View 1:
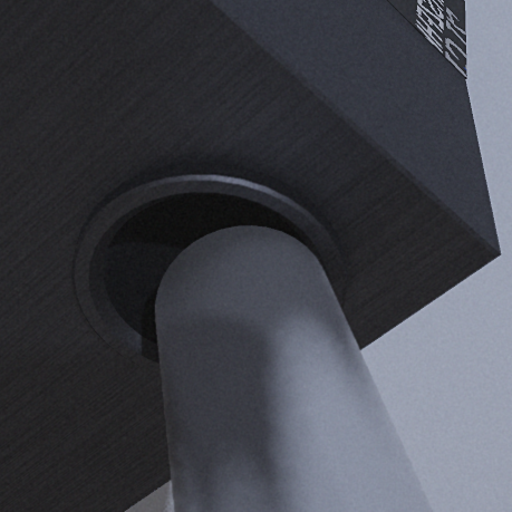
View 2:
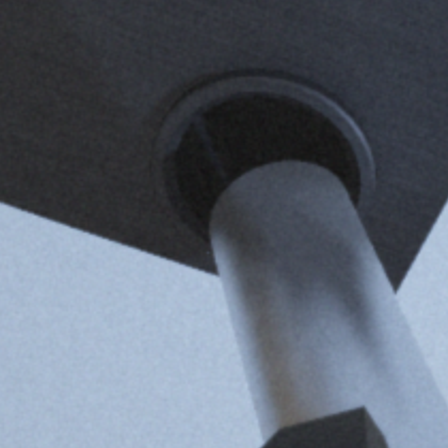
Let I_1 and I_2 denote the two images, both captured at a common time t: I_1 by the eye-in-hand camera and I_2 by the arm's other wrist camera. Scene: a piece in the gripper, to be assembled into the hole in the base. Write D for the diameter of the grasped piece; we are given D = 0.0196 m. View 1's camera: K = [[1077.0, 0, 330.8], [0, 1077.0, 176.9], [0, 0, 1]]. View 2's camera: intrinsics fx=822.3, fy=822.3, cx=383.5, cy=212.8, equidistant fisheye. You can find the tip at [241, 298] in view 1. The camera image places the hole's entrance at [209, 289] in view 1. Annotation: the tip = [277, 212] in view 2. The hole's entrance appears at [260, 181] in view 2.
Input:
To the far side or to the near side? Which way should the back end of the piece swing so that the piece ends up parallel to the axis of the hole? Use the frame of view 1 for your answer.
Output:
Far side

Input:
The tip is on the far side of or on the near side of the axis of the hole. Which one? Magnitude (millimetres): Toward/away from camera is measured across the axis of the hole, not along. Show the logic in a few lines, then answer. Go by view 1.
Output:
View 1: tip at [241, 298], hole at [209, 289]
View 2: tip at [277, 212], hole at [260, 181]
Let g be the gap along the axis, d the offset away from view 1's camera, and s the offset to the right in view 1
s ≈ 3.8 mm
In view 1 it looks 0.6 mm out along the axis: 0.66 g + 0.75 d - 0.02 s = 0.6
In view 2 it looks 3.2 mm across the axis (right is positive): -0.86 d + 0.51 s = 3.2
Solving: g = 2.7 mm, d = -1.5 mm
=> Near side, 1.5 mm

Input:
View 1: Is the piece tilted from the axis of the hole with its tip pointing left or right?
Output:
Left

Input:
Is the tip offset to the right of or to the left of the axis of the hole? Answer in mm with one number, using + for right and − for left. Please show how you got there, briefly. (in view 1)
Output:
Tip at [241, 298], hole at [209, 289]
Gap along the axis ≈ 2.6 mm
Pushed straight in, it lands at [243, 283]
Its miss has a component of 32.9 px right
Scale that way ≈ 8.71 px/mm
Offset = 32.9 / 8.71 = 3.8 mm
=> 3.8
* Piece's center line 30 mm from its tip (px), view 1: [282, 450]
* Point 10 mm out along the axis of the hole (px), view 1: [200, 350]
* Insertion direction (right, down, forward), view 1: [0.00, -0.57, 0.82]
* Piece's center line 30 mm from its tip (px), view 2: [336, 375]
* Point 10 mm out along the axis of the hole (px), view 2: [251, 224]
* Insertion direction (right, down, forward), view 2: [0.00, -0.57, 0.82]
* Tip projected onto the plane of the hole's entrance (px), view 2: [279, 201]
